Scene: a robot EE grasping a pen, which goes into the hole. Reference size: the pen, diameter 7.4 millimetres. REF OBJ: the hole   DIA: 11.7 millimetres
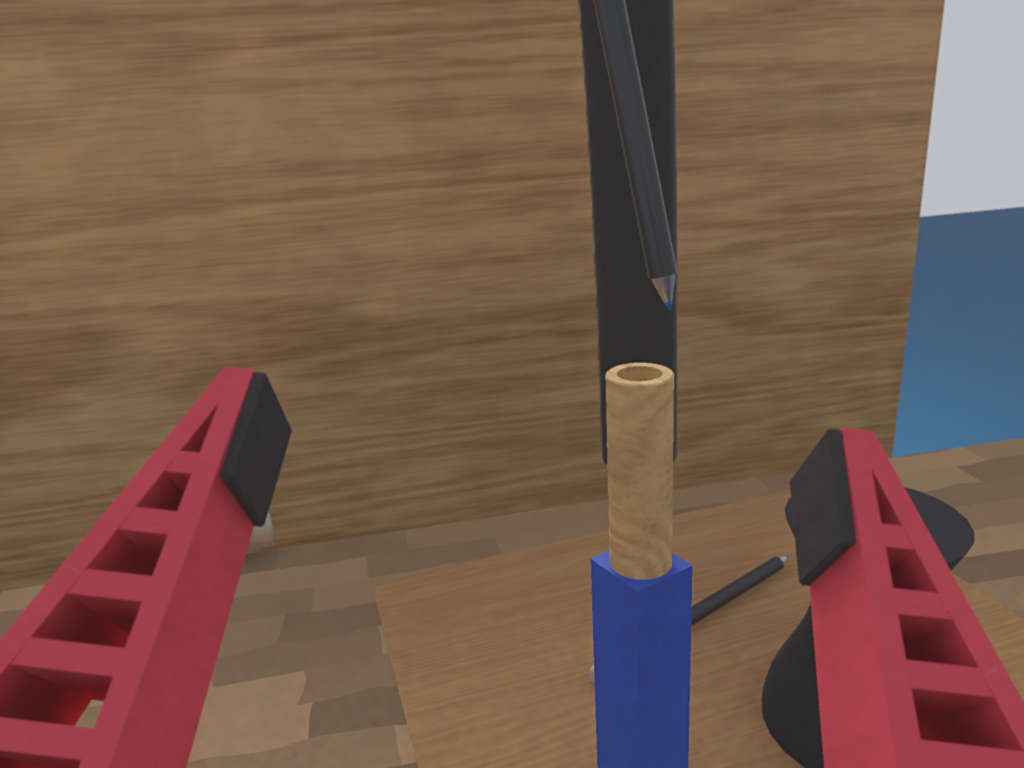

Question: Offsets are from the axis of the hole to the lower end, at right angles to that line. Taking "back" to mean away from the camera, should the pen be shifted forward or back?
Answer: forward
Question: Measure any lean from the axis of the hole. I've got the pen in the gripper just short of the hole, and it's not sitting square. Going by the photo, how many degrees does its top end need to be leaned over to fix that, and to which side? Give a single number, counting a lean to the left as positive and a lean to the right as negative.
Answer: -11.1°
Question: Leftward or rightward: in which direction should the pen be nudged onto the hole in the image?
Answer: Leftward
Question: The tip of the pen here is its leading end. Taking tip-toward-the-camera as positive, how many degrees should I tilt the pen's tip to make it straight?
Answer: -8.8 degrees
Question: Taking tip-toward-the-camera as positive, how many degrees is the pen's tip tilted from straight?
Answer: 8.8 degrees
